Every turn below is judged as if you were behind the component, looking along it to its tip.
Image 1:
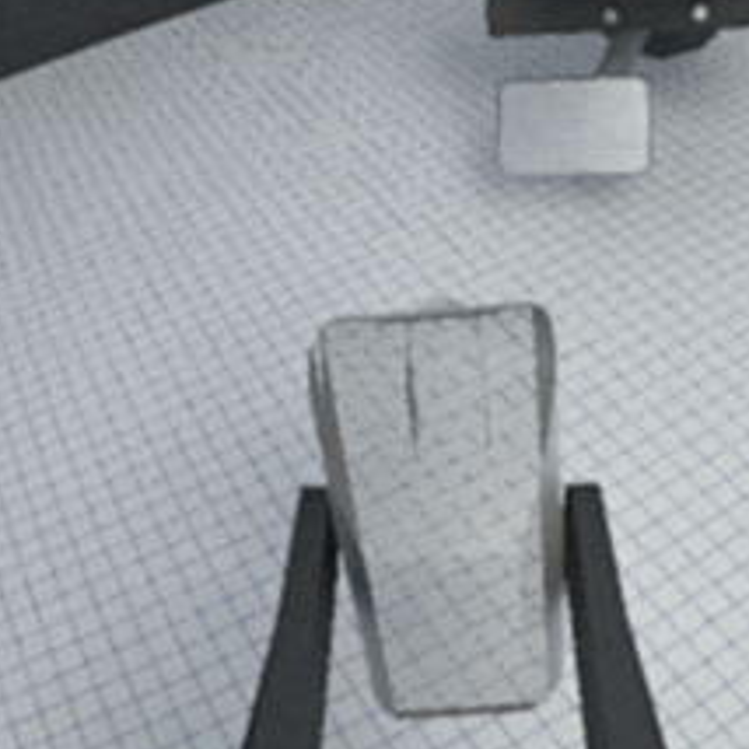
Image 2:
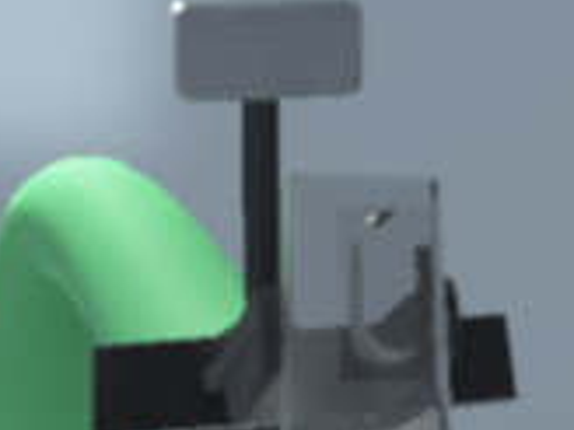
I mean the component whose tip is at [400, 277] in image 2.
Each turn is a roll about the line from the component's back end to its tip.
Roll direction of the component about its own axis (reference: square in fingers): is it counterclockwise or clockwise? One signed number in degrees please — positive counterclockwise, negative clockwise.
5
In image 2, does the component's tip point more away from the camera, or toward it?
toward
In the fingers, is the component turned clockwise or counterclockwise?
counterclockwise
